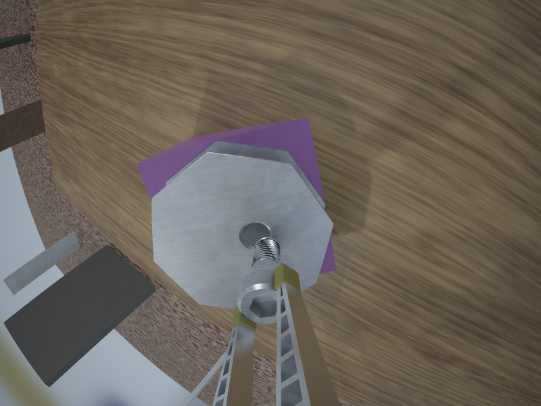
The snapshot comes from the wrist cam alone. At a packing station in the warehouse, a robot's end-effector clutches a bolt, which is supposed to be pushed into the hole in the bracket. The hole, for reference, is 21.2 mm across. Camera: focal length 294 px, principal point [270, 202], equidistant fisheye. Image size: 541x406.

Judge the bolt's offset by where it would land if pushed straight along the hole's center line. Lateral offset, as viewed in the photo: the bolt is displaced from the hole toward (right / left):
Right
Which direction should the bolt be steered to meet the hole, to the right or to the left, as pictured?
It should be steered to the left.
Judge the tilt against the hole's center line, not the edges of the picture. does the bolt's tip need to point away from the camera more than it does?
no
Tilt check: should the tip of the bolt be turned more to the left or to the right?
left
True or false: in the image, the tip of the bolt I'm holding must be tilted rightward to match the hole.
False
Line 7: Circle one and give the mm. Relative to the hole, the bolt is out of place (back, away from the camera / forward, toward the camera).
Back, away from the camera, 9.1 mm
